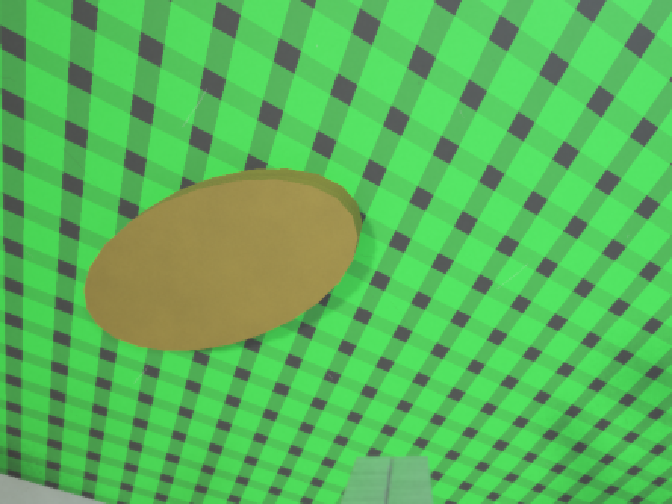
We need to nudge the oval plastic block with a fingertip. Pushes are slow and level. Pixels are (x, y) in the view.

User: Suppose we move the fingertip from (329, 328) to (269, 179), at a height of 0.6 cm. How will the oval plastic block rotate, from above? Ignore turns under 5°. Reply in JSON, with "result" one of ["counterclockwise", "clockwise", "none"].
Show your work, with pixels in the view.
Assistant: In the view, it goes mostly up.
The center of mass is at (221, 267).
The push's line passes right of the center of mass.
Pushing up, right of the center of mass, turns it counterclockwise.
Answer: {"result": "counterclockwise"}
